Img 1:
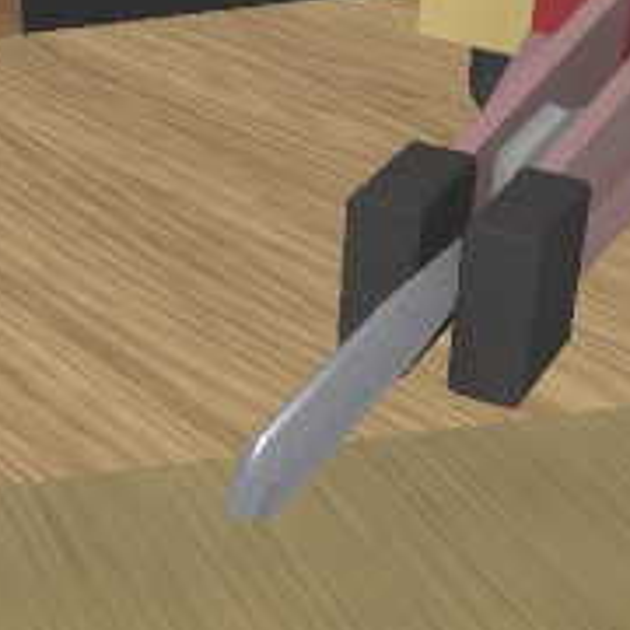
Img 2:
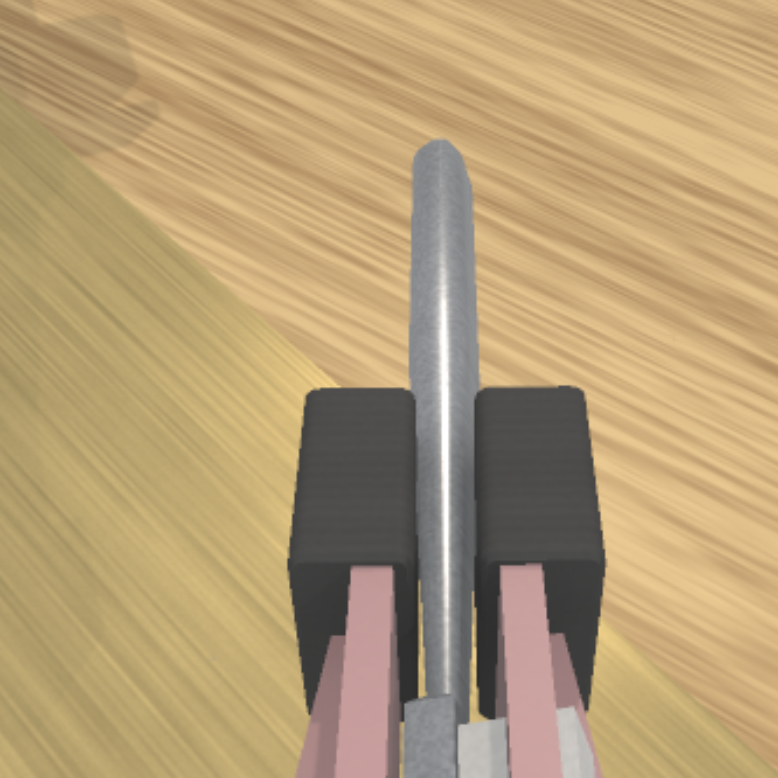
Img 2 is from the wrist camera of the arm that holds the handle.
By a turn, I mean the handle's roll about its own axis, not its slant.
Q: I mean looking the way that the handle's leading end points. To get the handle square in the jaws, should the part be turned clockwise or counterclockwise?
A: Clockwise
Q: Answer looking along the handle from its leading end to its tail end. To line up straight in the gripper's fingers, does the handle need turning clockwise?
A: No
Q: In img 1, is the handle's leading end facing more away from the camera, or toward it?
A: Toward
